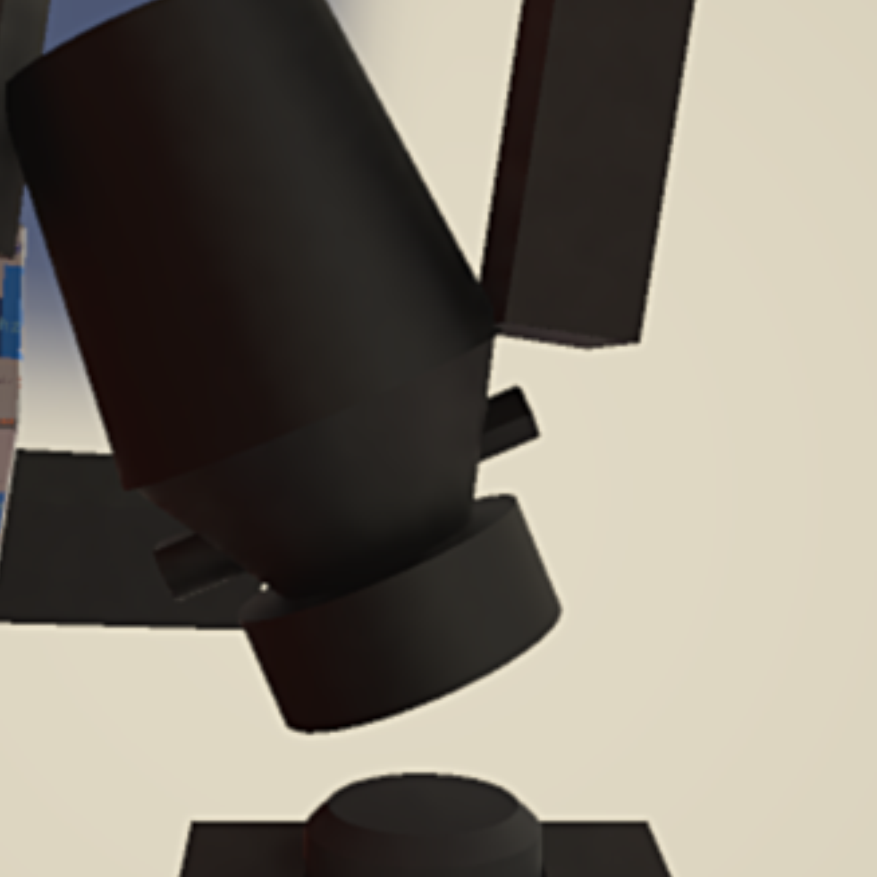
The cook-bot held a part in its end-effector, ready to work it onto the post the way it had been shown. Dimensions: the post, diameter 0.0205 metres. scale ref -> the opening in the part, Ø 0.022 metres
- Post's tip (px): [423, 802]
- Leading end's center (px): [423, 665]
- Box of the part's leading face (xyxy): [286, 601, 563, 735]
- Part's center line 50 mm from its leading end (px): [188, 113]
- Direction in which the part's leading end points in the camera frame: [0.39, 0.91, 0.12]
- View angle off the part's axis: 77°
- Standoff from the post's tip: 0.012 m
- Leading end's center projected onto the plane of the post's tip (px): [422, 802]
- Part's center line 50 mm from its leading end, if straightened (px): [426, 63]
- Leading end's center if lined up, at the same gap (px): [424, 665]
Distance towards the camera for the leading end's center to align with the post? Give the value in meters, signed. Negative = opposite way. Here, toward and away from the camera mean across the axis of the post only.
0.000
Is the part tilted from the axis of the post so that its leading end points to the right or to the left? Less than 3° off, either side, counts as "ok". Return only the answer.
Right
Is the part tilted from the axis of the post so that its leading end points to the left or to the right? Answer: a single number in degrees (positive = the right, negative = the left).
23
